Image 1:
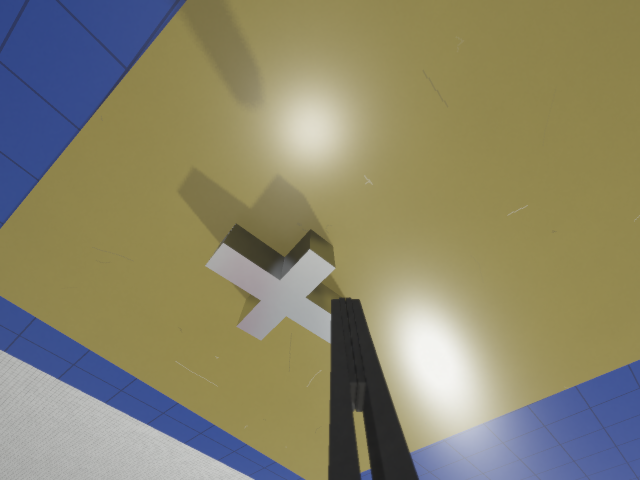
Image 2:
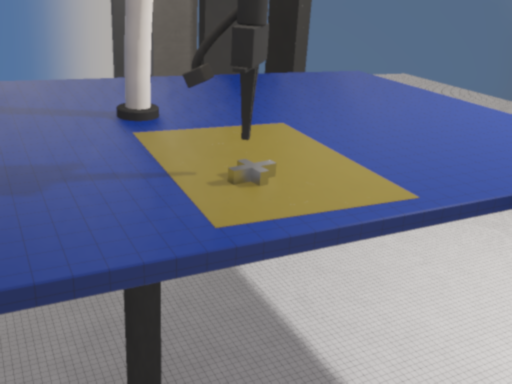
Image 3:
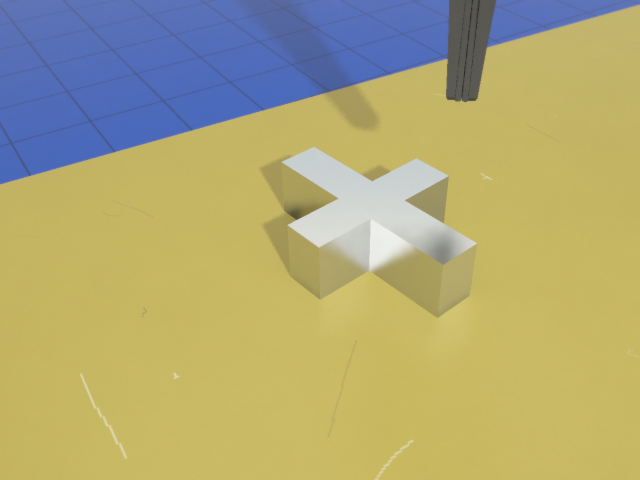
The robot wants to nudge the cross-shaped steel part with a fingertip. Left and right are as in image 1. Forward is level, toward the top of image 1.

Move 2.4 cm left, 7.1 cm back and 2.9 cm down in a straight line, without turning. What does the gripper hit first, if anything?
Nothing
